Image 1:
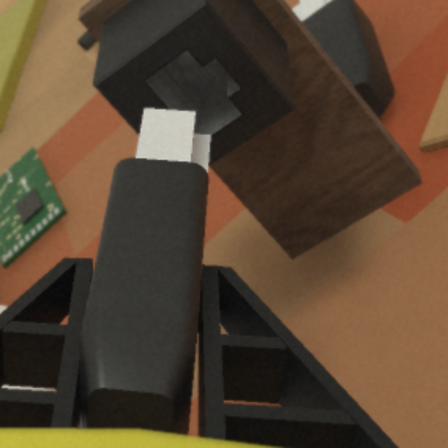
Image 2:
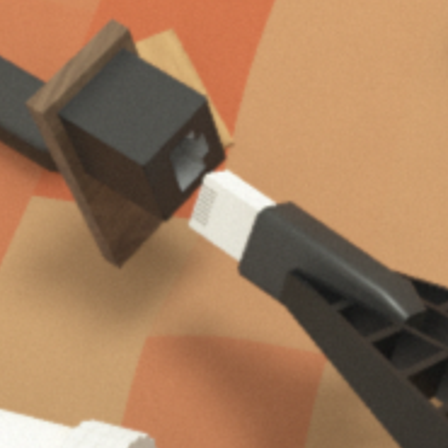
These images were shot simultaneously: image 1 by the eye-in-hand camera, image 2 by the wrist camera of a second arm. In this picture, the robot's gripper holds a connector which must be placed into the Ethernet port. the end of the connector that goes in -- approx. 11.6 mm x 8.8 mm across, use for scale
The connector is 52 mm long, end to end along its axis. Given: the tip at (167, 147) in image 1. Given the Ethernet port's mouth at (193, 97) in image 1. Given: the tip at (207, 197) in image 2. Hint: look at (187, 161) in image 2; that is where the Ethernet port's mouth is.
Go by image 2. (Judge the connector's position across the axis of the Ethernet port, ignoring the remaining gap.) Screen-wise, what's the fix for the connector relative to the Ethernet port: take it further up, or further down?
Take it further up on the screen.

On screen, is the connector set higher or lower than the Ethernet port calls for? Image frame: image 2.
lower

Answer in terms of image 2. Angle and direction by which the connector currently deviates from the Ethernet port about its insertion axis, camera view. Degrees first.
41° clockwise

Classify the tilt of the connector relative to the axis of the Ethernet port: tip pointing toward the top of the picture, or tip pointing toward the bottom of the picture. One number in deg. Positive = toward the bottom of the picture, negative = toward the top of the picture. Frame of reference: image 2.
-3

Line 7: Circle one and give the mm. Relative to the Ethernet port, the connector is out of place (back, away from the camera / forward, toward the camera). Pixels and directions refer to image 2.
Forward, toward the camera, 1.5 mm

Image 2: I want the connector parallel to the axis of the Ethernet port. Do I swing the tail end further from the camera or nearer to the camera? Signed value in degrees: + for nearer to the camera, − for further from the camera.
-1
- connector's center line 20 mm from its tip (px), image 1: (155, 236)
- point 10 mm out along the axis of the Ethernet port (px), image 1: (192, 133)
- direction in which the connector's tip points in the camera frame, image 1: [0.15, -0.59, 0.79]
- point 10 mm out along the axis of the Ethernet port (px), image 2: (225, 184)
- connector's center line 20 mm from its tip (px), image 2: (282, 250)
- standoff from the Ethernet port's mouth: 8.8 mm
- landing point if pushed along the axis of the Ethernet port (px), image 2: (173, 176)
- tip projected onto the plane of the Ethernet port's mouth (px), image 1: (169, 115)

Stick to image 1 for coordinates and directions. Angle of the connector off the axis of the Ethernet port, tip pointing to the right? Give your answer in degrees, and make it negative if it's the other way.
2

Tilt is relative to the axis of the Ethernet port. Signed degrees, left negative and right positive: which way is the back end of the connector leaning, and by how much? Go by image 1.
-2°
